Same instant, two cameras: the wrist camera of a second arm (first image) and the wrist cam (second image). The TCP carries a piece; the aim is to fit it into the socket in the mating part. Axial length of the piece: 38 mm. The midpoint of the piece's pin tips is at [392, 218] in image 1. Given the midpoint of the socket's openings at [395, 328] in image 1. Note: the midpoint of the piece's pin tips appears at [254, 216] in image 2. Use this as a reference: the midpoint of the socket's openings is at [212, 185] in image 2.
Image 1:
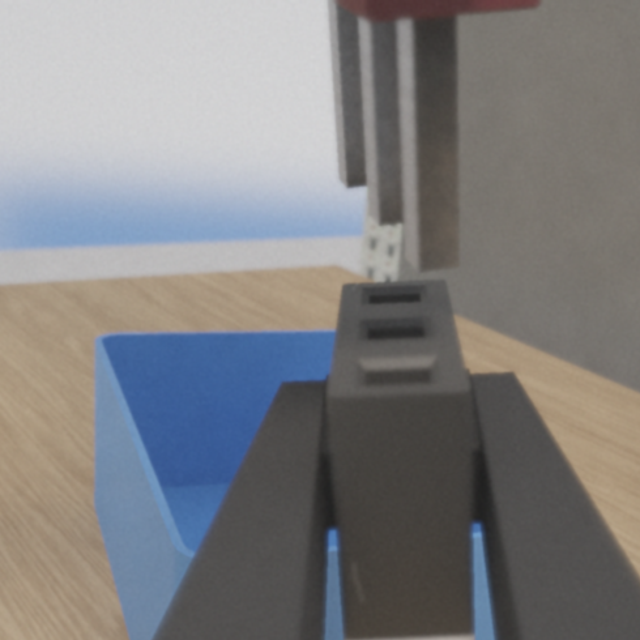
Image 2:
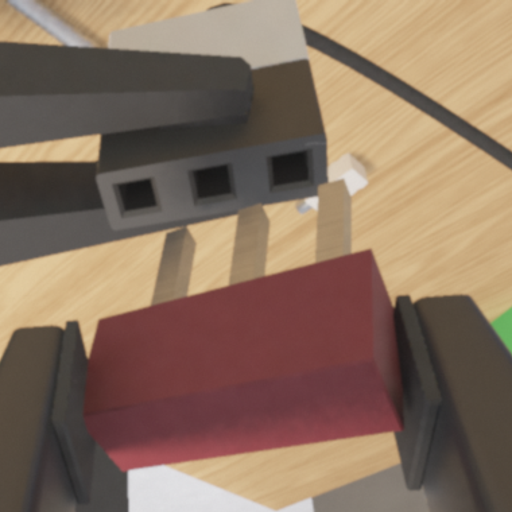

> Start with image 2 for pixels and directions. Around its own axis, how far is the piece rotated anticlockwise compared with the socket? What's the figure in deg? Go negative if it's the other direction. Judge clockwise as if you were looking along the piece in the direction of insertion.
16

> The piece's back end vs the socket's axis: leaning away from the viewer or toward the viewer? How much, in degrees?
1° away

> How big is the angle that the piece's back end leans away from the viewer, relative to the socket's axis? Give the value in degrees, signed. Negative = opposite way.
1

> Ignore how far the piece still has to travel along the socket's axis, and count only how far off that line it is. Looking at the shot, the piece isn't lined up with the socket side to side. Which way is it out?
Right

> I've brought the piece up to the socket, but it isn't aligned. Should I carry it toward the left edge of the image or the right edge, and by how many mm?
The left edge, 5.8 mm

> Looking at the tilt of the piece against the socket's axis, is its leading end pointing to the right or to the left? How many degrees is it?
8° right

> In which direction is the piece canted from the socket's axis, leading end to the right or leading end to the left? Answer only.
right

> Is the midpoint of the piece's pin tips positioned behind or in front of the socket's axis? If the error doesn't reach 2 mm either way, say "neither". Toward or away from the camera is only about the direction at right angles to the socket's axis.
neither

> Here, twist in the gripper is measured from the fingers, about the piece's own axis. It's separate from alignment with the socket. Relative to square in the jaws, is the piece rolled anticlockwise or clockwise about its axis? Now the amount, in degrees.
21° anticlockwise
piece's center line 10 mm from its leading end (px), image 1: [387, 112]
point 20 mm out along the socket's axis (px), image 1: [386, 105]
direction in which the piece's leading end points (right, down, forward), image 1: [0.03, 0.88, 0.48]
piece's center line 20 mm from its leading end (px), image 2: [242, 313]
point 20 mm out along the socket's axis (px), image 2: [217, 271]
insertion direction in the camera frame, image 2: [0.04, -0.78, 0.62]
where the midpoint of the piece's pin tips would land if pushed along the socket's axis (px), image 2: [250, 179]
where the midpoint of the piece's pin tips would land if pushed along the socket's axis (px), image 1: [396, 310]

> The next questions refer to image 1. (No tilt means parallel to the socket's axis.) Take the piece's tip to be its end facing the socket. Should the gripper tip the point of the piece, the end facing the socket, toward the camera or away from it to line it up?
Toward the camera
